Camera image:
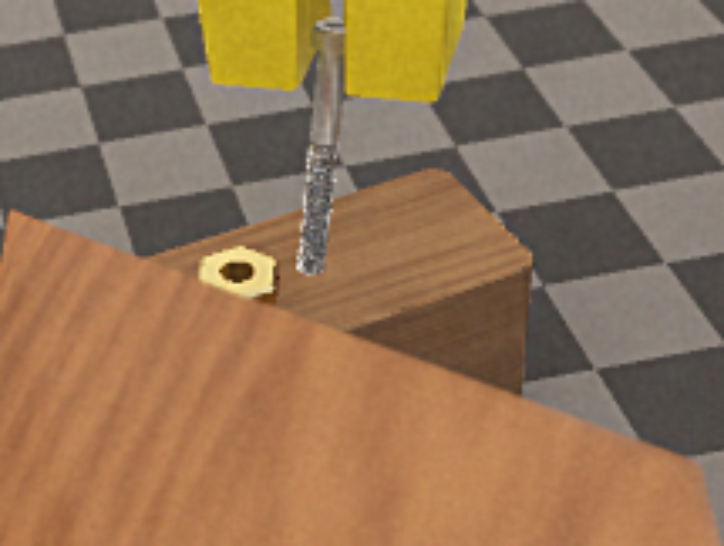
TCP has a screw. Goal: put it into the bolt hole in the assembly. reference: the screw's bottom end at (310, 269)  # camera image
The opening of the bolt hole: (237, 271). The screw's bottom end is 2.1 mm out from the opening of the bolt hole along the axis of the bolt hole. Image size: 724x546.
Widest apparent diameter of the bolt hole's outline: 36 px
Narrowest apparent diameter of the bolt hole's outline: 22 px
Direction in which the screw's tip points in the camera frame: [-0.03, 0.90, 0.44]
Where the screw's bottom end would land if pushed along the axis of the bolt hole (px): (310, 285)
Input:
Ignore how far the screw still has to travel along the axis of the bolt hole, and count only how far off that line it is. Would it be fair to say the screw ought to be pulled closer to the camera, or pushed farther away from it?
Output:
pushed
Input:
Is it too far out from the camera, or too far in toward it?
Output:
Too far in toward the camera, 2.7 mm.
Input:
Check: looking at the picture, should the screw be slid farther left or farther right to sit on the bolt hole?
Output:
Farther left
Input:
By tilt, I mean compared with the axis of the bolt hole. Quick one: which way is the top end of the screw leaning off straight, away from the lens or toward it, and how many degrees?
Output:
Away from the lens, 13°
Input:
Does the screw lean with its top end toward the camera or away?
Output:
away
